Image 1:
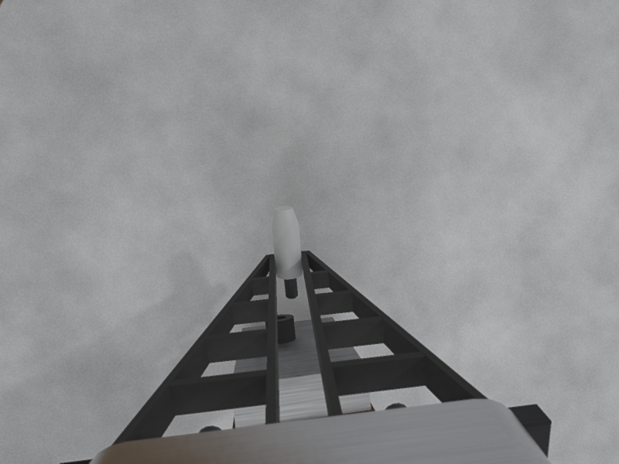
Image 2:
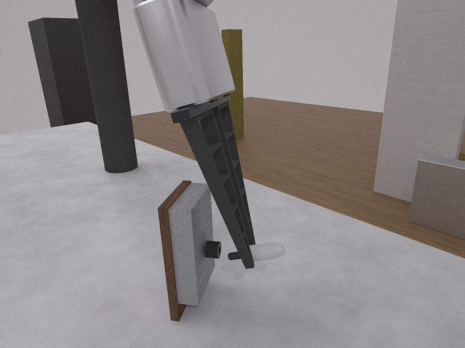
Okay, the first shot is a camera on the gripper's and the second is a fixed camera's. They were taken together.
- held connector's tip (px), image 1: (292, 297)
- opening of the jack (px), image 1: (279, 317)
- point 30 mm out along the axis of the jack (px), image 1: (272, 250)
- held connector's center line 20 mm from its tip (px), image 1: (287, 254)
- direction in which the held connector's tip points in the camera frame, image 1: [0.08, 0.95, 0.30]
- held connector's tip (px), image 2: (228, 256)
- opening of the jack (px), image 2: (219, 250)
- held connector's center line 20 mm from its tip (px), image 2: (255, 252)
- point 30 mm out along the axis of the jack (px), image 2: (259, 253)
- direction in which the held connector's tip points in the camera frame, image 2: [-0.94, 0.20, 0.27]
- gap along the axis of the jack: 8 mm
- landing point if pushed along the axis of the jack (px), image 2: (217, 255)
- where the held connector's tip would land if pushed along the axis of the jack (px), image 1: (293, 315)
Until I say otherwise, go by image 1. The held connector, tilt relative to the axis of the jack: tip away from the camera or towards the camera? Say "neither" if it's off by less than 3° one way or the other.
away
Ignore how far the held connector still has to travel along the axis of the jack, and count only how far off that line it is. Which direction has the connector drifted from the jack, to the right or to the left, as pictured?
It has drifted to the right.
